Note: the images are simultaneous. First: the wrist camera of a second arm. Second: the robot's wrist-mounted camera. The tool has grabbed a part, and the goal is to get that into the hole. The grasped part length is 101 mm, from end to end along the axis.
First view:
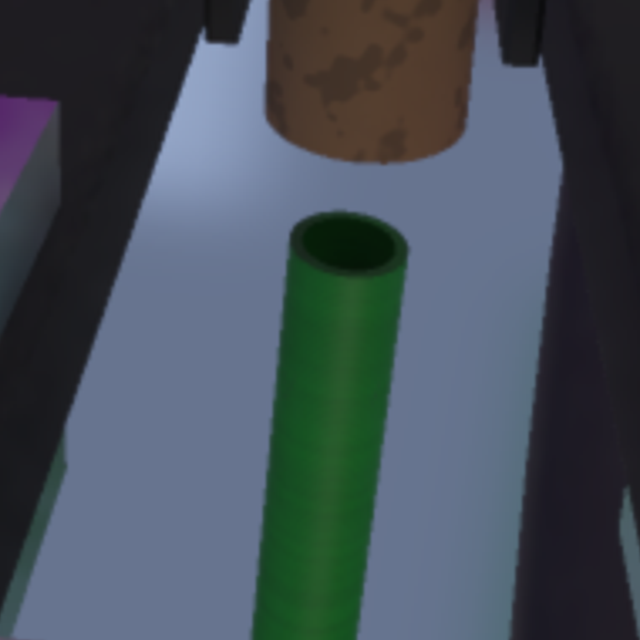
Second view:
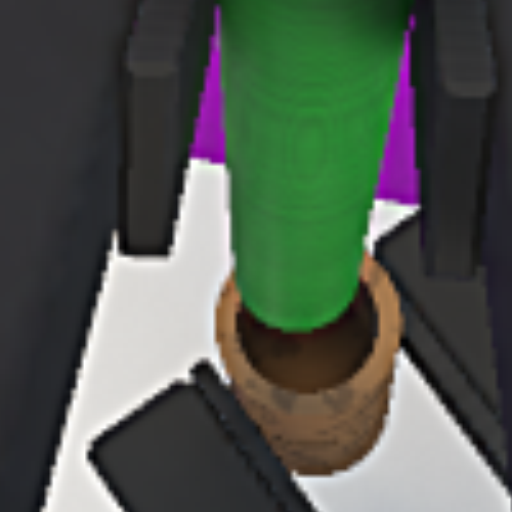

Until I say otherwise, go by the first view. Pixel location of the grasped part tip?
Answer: [349, 243]

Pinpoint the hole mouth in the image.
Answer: [364, 113]

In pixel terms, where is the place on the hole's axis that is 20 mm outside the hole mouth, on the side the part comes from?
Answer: [351, 304]

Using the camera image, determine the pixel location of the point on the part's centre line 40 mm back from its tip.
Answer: [311, 570]

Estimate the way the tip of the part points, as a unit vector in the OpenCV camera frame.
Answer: [0.07, -0.93, -0.37]

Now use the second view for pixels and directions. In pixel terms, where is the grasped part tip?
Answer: [296, 268]

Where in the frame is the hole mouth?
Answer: [307, 322]

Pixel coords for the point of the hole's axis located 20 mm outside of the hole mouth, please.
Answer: [303, 280]

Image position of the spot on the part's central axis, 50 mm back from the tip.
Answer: [307, 96]

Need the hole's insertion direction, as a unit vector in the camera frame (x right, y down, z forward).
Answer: [0.10, 0.26, 0.96]

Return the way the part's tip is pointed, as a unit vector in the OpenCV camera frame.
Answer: [0.06, 0.28, 0.96]

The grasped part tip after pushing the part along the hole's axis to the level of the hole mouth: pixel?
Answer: [299, 300]

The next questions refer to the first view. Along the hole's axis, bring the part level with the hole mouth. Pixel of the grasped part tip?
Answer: [358, 101]

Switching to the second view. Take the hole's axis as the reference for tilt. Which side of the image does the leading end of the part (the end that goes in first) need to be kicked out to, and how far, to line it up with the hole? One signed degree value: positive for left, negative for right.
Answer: -2.0°

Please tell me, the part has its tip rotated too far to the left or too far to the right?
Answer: Too far to the left.

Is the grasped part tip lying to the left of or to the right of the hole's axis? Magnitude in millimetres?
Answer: left, 0.7 mm

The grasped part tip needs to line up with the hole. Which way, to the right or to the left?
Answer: right

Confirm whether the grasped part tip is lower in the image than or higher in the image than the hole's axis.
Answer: higher

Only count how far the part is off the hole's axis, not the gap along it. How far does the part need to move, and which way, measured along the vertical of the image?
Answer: 2.1 mm toward the bottom
